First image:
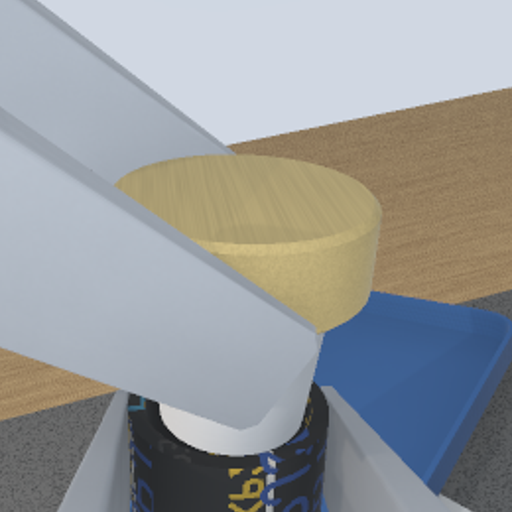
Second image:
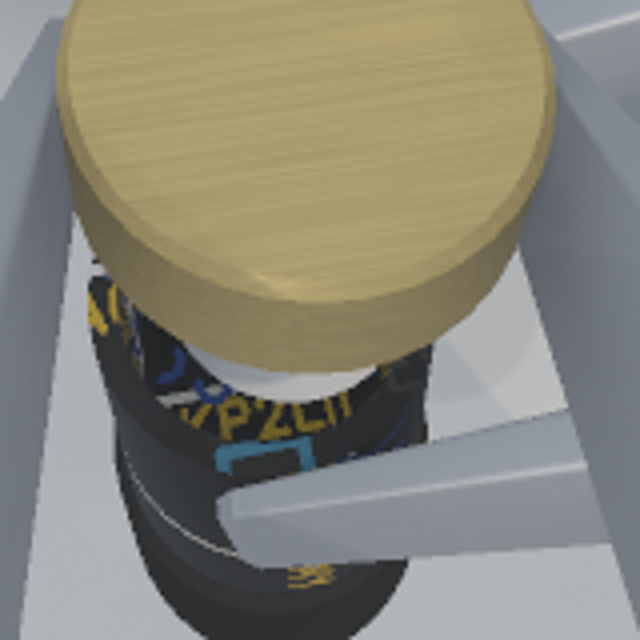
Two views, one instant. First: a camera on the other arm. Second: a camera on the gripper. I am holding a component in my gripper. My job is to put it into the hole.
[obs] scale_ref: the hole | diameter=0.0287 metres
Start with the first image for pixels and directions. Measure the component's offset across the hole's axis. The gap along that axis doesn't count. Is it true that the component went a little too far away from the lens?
No
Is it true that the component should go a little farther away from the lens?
Yes
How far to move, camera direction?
2.5 mm away from the camera.
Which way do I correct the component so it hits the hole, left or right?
left
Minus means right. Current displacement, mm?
-0.6 mm
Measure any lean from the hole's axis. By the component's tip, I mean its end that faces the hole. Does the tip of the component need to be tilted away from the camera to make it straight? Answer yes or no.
no
